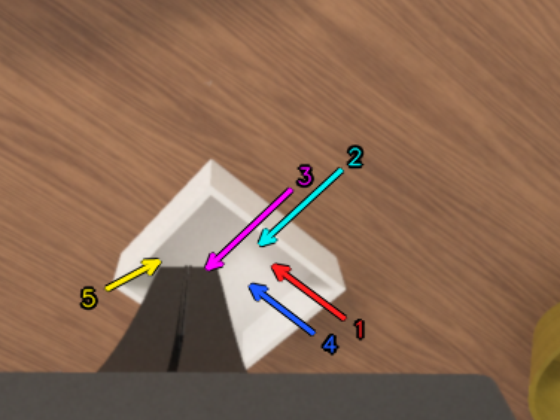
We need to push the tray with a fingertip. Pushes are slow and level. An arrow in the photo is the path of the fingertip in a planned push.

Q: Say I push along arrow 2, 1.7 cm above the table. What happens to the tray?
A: It slides along with almost no turn.
